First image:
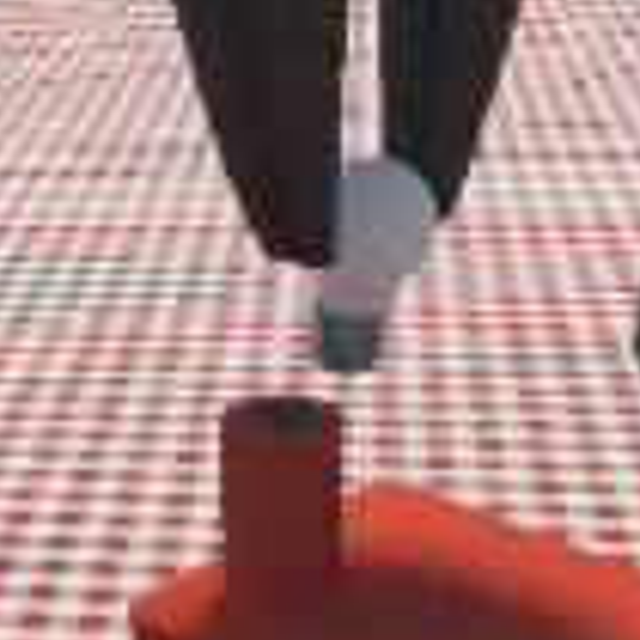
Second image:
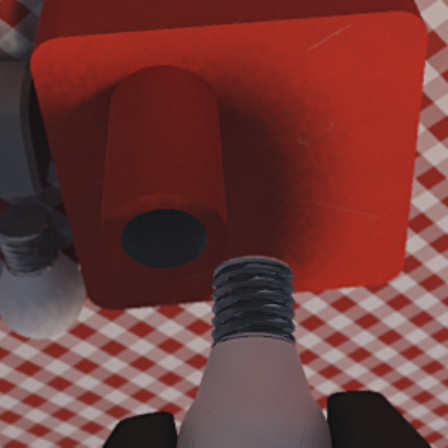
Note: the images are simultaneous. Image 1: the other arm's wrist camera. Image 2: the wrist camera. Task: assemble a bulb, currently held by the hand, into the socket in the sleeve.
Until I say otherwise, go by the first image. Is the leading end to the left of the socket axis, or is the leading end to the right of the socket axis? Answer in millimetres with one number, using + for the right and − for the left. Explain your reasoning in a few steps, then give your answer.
Leading end at (341, 356), socket at (280, 416)
Gap along the axis ≈ 6.7 mm
Pushed straight in, it lands at (340, 395)
Its miss has a component of 59.7 px to the right
Scale that way ≈ 6.36 px/mm
Offset = 59.7 / 6.36 = 9.4 mm
=> 9.4

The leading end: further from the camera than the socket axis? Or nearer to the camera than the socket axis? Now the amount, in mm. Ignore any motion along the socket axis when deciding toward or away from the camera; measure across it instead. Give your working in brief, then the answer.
The first image: leading end at (341, 356), socket at (280, 416)
The second image: leading end at (253, 271), socket at (164, 239)
Let g be the gap along the axis, d the offset away from the first image's camera, and s the offset to the right in the first image
s ≈ 9.4 mm
In the first image it looks 9.5 mm out along the axis: 0.92 g + 0.39 d - 0.01 s = 9.5
In the second image it looks 4.9 mm out along the axis: 0.74 g - 0.49 d + 0.46 s = 4.9
Solving: g = 6.7 mm, d = 8.9 mm
=> further, 8.9 mm

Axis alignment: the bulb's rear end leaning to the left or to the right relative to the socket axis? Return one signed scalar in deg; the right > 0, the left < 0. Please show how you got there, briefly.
Leading end at (341, 356)
30 mm back along its center line: (374, 194)
If it were straight, that would be at (343, 173)
The difference has a component of 30.2 px to the right
At about 6.69 px/mm, that's 30.2 / 6.69 = 4.5 mm
Its rear end leans asin(4.5 / 30) = 9° that way, so its leading end points to the left
=> 9

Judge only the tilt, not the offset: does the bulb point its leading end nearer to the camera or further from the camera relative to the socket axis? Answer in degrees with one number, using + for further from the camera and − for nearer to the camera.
14
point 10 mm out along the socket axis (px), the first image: (280, 356)
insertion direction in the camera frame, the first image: [0.05, 0.93, 0.36]
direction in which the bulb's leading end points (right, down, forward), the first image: [-0.07, 0.80, 0.59]
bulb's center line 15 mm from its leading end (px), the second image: (254, 374)
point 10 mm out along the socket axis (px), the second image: (164, 292)
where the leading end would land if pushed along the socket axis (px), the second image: (249, 237)
